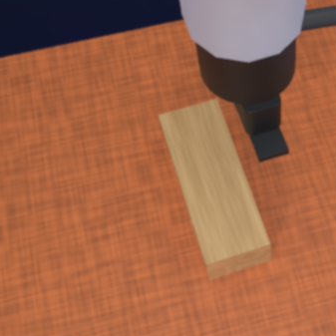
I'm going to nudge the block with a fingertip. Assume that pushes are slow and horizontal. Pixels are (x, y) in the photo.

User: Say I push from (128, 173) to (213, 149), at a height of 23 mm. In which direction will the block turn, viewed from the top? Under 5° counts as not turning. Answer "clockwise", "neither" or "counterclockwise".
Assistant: clockwise
